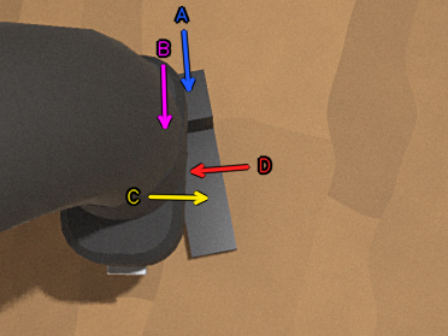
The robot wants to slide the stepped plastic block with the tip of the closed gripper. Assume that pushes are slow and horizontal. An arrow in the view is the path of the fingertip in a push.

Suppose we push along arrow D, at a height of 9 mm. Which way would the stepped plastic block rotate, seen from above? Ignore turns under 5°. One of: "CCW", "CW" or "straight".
CW
